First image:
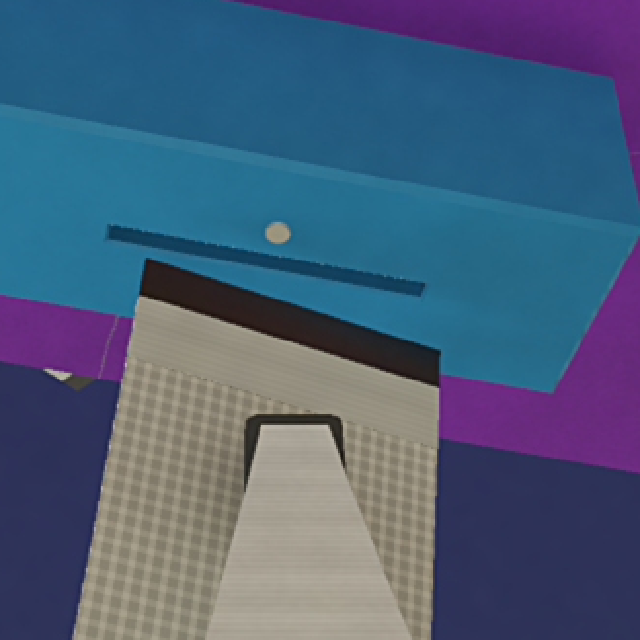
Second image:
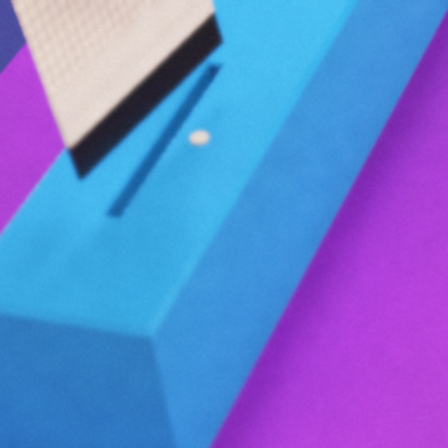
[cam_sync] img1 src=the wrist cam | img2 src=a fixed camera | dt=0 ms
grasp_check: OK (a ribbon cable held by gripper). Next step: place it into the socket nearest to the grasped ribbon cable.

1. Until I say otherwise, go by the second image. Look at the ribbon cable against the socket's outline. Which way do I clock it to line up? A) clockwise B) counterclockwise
B
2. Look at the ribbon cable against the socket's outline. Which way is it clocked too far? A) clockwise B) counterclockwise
A
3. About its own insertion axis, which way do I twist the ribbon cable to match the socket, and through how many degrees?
Counterclockwise, through 10 degrees.
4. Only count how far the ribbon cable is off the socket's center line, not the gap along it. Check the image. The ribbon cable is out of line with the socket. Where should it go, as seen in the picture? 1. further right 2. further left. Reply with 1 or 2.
1
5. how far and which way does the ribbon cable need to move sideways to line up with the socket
1 mm right
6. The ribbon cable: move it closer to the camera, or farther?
Farther
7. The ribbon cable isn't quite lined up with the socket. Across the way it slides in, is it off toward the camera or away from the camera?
toward
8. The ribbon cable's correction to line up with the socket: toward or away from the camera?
Away
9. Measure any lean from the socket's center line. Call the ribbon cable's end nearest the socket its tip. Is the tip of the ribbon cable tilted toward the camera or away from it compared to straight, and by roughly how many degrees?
Toward the camera, 5°
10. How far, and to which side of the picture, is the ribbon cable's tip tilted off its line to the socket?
6° to the right
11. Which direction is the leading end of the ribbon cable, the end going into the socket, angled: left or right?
right
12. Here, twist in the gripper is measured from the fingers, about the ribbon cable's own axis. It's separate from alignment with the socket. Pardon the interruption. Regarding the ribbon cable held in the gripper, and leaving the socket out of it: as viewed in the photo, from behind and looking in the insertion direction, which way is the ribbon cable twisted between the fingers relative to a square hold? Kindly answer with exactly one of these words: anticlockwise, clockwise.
clockwise
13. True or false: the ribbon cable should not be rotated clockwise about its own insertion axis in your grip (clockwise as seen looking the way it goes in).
True
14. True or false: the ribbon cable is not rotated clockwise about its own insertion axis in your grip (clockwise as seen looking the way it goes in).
False
